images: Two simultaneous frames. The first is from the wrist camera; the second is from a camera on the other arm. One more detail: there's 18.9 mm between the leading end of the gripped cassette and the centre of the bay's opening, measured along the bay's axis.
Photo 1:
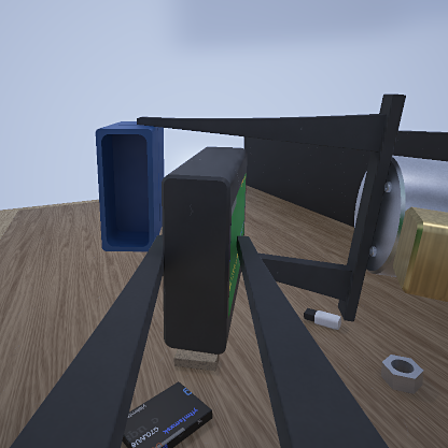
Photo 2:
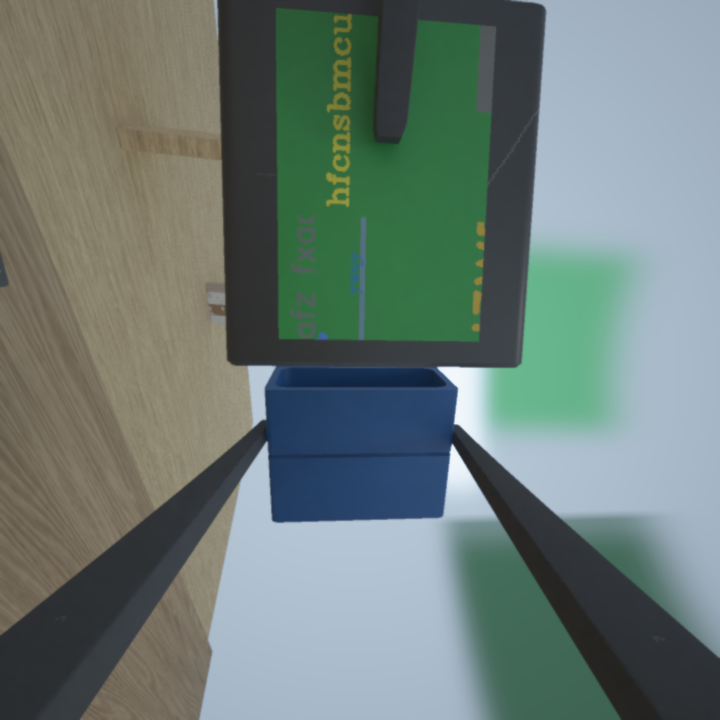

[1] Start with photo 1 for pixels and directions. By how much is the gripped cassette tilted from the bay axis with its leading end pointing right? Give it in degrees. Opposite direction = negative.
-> +10
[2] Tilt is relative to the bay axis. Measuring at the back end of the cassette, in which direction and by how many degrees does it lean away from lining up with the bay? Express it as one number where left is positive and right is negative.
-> +10°
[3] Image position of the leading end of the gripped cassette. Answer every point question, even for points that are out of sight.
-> (223, 208)
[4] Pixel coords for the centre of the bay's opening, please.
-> (126, 192)
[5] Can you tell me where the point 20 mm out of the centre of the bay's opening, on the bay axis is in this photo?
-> (116, 204)
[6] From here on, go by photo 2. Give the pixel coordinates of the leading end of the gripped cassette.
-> (373, 362)
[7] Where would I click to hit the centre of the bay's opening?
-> (360, 376)
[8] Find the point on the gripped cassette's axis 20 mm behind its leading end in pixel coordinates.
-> (375, 265)
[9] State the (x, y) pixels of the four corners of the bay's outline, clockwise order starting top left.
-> (282, 367), (431, 368), (450, 387), (272, 387)
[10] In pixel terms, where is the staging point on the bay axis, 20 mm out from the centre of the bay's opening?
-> (362, 321)
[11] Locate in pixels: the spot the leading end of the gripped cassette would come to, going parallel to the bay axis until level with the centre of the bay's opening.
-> (370, 442)
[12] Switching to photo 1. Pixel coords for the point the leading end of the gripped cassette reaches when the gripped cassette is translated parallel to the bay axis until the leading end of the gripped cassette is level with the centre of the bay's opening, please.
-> (221, 197)
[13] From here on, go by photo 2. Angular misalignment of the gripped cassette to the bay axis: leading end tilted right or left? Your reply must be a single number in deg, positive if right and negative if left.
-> +1
